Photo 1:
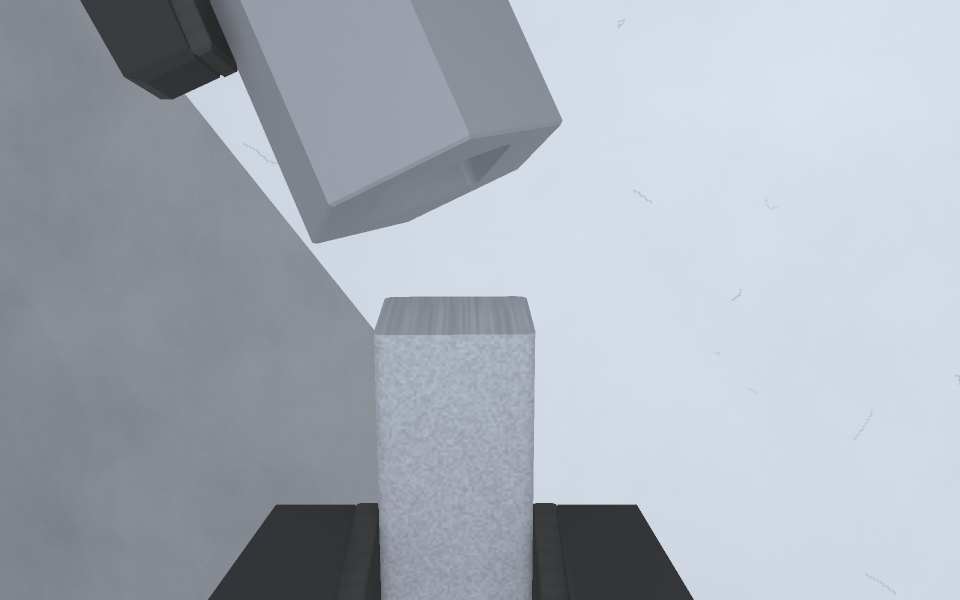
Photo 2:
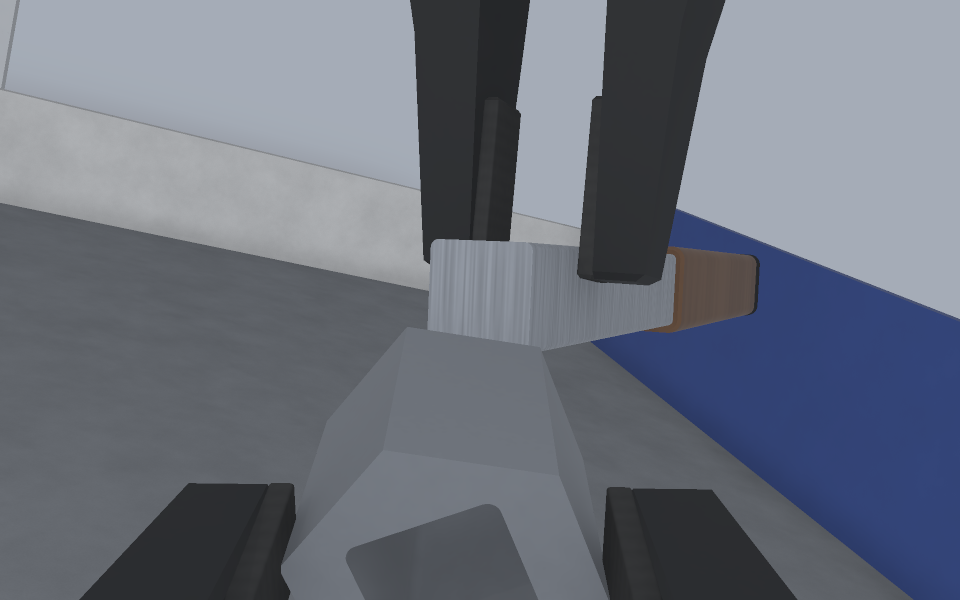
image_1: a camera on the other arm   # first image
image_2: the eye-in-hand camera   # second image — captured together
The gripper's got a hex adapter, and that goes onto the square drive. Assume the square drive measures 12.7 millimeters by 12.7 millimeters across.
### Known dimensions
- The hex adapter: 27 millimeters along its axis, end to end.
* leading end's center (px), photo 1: (435, 186)
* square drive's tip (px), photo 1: (455, 314)
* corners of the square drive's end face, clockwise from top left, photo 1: (385, 296), (526, 296), (536, 334), (372, 335)
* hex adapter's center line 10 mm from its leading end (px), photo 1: (393, 92)
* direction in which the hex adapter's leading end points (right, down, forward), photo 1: [0.40, 0.91, -0.07]
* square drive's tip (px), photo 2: (478, 296)
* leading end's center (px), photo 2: (455, 438)
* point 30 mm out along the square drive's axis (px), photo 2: (338, 303)
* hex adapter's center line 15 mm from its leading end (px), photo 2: (452, 514)
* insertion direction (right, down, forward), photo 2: [0.40, -0.02, 0.92]
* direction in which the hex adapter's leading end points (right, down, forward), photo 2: [0.00, -0.33, 0.94]
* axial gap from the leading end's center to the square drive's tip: 8.9 mm
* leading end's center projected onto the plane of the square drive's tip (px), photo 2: (489, 426)
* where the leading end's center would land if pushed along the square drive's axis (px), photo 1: (436, 276)
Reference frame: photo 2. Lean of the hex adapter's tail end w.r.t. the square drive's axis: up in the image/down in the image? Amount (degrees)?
22.4° down
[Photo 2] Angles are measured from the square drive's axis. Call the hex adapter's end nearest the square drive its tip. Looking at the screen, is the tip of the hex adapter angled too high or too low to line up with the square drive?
Too high
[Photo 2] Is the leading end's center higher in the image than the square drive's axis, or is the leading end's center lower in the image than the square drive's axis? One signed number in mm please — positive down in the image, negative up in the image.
+14.8
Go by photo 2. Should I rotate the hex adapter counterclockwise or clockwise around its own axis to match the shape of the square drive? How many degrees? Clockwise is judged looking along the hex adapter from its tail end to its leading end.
19.6° clockwise
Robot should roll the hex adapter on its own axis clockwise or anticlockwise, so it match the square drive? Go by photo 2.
clockwise
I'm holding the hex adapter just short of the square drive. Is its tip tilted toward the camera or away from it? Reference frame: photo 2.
Away from the camera.
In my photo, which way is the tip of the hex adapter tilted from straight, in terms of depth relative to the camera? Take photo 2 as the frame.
Away from the camera
